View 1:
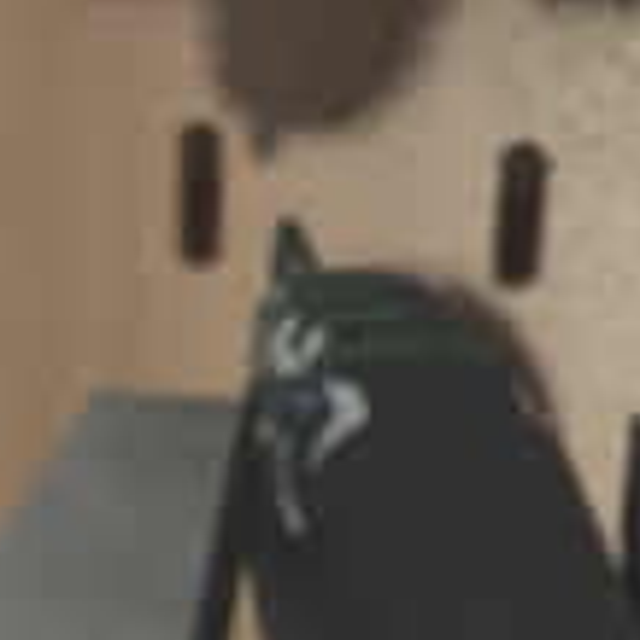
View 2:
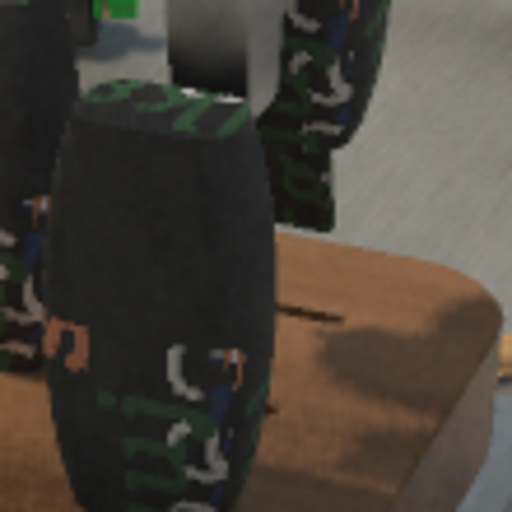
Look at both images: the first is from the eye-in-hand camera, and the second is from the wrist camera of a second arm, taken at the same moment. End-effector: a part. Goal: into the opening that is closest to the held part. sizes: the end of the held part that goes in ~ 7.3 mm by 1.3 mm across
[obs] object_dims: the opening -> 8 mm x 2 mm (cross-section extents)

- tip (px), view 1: x=282, y=281
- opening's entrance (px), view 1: x=199, y=196
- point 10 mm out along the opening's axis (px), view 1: x=176, y=277
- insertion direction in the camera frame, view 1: [0.06, -0.51, 0.86]
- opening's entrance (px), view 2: x=300, y=309
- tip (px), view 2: x=294, y=221
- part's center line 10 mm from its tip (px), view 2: x=287, y=130
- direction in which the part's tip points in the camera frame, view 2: [0.14, 0.64, 0.76]
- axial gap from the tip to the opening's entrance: 11.4 mm
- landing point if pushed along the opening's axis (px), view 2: x=288, y=338
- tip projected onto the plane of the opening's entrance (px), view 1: x=300, y=189
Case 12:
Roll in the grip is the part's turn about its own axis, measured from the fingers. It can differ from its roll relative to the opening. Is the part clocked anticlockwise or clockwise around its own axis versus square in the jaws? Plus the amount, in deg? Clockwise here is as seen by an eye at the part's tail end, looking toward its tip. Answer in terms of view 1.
2 degrees clockwise
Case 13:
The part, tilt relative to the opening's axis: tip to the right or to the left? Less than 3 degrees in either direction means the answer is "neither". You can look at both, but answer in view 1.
left
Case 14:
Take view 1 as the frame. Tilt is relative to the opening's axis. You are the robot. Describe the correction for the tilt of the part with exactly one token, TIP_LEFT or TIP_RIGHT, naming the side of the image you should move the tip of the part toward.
TIP_RIGHT
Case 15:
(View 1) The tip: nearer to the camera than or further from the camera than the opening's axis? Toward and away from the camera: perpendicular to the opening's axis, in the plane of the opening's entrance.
nearer
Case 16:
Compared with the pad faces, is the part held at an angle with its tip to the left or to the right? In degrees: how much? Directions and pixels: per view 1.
16 degrees left
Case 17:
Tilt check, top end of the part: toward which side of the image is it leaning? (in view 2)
Left
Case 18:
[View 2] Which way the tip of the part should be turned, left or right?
It should be turned to the left.
